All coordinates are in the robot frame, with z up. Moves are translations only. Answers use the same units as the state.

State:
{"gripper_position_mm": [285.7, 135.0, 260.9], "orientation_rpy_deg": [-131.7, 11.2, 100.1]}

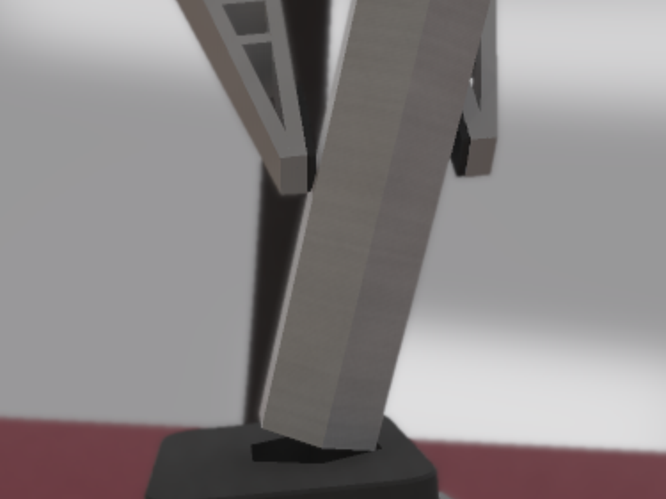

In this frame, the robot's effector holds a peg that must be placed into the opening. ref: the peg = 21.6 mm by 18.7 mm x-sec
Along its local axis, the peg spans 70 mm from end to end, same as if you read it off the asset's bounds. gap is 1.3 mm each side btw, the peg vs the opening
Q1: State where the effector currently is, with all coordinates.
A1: [285.7, 135.0, 260.9]
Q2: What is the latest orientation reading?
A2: [-131.7, 11.2, 100.1]
